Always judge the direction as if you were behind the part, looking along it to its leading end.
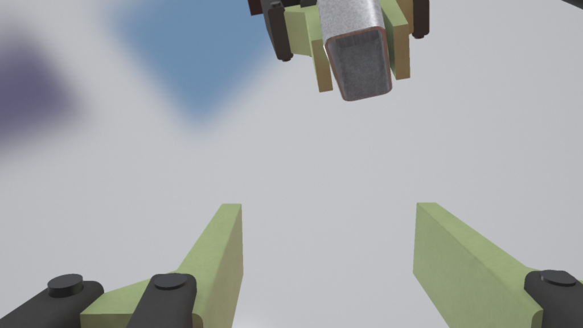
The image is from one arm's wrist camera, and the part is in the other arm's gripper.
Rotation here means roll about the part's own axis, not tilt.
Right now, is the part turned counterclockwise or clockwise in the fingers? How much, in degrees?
Clockwise, 6.9 degrees
